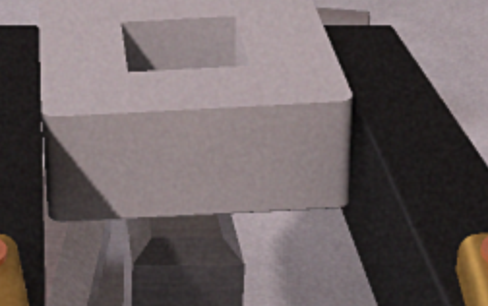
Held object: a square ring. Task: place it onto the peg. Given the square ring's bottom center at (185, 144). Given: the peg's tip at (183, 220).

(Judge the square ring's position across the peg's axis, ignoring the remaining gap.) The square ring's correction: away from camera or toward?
Toward the camera.
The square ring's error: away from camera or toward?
Away from the camera.
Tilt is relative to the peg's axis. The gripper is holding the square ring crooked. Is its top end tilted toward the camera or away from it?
toward
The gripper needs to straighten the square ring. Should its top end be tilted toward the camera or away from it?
away
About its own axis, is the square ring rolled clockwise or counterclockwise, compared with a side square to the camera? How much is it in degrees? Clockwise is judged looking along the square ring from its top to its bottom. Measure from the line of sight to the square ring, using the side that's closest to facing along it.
counterclockwise, 5 degrees
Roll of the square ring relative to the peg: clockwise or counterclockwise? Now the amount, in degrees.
0 degrees
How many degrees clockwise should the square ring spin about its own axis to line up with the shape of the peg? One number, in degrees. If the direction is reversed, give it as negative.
0
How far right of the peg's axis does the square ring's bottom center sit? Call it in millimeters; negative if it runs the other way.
-0.1
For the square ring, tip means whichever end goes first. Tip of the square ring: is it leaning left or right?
Right.
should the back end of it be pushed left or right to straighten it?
right
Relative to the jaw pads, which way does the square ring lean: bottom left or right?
right
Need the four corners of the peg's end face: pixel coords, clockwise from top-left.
(146, 205), (214, 205), (222, 237), (151, 237)
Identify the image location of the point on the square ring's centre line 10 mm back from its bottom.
(183, 52)
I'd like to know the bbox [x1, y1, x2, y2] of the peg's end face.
[146, 205, 222, 237]
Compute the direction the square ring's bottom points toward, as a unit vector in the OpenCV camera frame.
[0.06, 0.91, 0.40]
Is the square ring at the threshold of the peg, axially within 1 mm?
no
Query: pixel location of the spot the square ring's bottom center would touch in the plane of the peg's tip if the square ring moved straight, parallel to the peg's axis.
(182, 216)
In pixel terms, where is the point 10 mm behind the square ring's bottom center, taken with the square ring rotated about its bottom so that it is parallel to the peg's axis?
(188, 49)
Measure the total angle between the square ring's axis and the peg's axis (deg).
5 degrees
